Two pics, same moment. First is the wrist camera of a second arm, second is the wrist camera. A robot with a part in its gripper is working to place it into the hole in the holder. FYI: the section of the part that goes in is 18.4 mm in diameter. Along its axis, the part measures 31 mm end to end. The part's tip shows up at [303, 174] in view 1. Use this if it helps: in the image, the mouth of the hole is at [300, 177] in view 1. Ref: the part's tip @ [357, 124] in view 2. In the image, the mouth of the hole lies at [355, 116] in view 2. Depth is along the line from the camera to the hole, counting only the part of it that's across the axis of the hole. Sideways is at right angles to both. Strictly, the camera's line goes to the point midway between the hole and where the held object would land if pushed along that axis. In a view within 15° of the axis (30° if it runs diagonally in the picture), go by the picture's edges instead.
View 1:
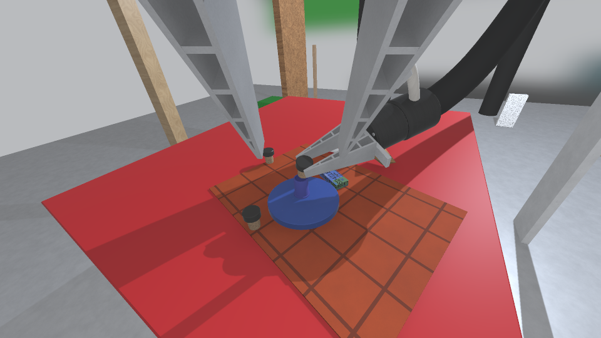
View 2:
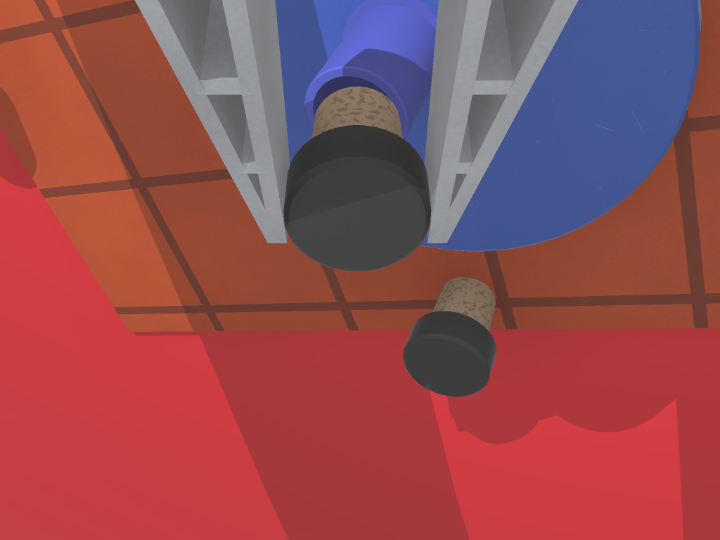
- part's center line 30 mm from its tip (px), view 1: [304, 161]
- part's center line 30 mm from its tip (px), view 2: [357, 219]
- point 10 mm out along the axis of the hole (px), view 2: [339, 141]
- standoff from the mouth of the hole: 8 mm
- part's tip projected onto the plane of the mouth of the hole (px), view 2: [369, 105]
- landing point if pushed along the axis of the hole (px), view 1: [303, 178]

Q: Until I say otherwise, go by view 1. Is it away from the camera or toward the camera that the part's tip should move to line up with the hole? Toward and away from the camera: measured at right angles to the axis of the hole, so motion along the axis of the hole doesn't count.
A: away

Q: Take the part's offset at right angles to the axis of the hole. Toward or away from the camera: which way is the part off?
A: Toward the camera

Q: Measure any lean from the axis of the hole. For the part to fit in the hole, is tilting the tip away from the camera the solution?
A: No

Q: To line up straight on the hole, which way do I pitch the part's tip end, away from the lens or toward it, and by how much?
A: Toward the lens, 18°

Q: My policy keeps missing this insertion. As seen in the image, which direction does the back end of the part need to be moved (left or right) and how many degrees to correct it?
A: Left, 6 degrees
